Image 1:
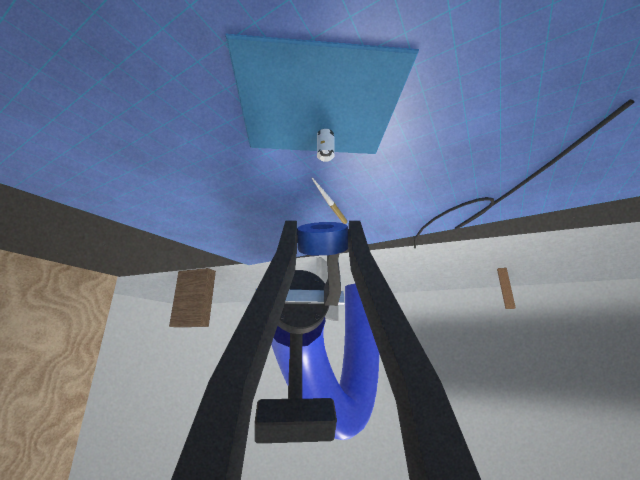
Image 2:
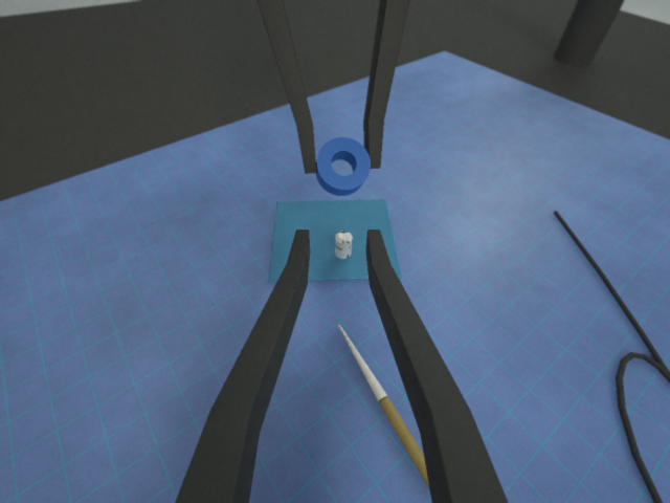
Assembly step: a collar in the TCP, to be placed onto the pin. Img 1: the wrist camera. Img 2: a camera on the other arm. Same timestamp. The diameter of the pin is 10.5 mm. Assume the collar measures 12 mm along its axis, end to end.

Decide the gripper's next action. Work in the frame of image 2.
Tilt the collar's back end 8° to the left and 34° further from the camera, pivoting on its leading end. Move the collar 3 mm to the right and 4 mm nearer to the camera. Then push it straight on.
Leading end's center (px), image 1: (322, 226)
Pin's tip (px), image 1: (325, 158)
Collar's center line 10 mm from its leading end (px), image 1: (323, 245)
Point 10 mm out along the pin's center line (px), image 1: (325, 173)
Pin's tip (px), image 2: (343, 235)
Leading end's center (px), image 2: (340, 171)
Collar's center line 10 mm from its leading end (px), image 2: (343, 164)
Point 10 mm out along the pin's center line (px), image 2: (344, 223)
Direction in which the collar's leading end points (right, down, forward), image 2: [-0.12, 0.10, 0.99]
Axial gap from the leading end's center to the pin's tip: 45 mm
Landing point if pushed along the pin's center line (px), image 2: (339, 230)
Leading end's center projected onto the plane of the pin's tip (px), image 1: (322, 154)
